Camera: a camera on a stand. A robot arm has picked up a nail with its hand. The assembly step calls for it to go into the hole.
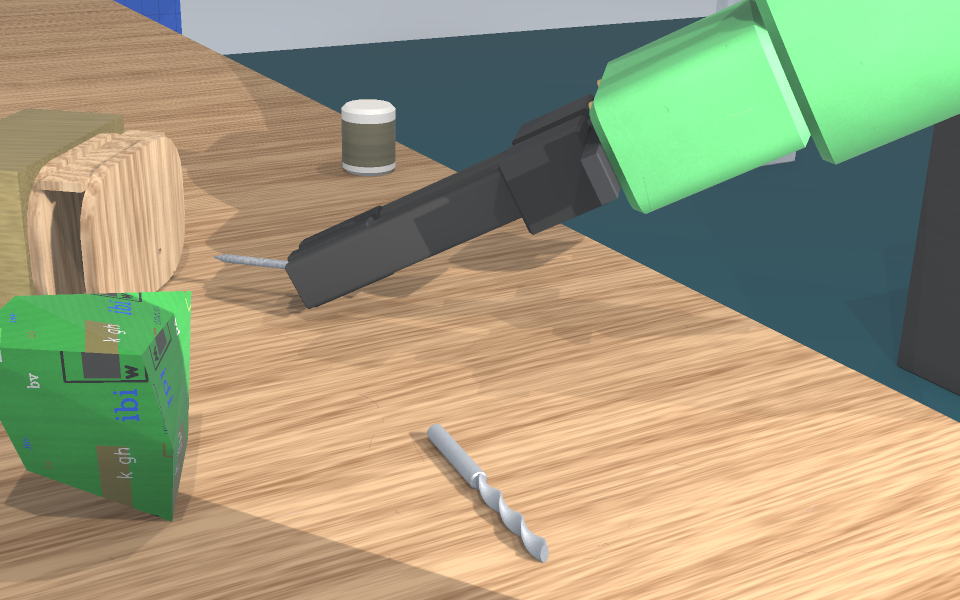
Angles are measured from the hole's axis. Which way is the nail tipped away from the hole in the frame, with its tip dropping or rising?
rising
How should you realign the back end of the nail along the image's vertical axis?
Tilt it up
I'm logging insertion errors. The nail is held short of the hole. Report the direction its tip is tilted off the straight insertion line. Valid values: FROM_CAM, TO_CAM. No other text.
FROM_CAM
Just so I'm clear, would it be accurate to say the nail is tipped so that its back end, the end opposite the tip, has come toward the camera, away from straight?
Yes
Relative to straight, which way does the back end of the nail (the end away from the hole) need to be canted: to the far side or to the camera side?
Far side
